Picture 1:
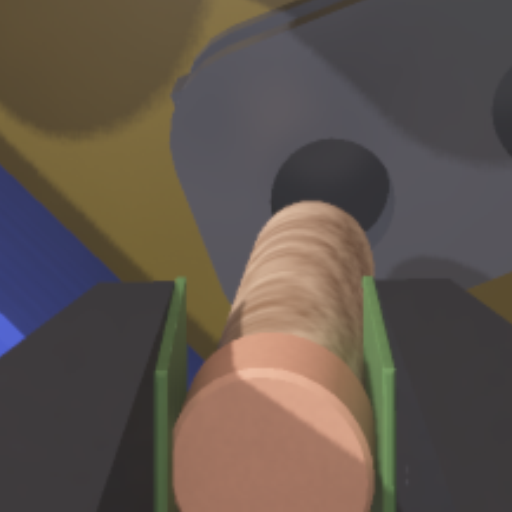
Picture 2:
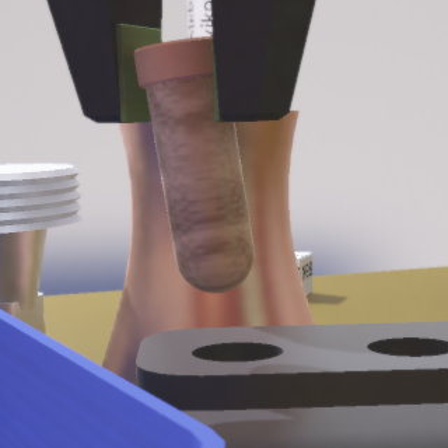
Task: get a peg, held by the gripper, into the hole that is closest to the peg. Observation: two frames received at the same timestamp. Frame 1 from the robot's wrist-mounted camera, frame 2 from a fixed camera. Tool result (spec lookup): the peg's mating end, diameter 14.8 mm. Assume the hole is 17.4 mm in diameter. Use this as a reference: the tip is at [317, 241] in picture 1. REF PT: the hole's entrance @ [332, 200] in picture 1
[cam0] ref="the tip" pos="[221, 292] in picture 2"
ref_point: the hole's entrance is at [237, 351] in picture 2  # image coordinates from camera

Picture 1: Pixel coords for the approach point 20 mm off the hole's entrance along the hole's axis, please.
[343, 262]
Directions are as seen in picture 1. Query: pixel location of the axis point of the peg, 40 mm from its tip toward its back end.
[276, 439]
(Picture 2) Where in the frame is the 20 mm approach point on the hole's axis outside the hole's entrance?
[234, 245]
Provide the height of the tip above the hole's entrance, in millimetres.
11.5 mm
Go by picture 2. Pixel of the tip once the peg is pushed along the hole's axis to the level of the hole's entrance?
[222, 352]
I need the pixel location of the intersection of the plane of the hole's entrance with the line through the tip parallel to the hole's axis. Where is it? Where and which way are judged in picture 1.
[314, 207]
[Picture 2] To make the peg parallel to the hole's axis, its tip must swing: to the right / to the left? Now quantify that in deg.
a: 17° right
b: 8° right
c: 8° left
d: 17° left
c
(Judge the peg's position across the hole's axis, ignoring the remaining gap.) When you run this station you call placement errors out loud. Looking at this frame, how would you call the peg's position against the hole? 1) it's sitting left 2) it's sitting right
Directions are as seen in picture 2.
1
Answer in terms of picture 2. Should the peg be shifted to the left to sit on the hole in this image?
No
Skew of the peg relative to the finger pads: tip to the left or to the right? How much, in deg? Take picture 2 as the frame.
Right, 8°
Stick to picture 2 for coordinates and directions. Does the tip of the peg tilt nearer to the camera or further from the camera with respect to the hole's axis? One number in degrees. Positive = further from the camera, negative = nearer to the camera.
-2
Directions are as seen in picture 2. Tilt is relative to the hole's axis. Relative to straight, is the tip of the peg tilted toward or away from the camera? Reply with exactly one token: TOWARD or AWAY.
TOWARD
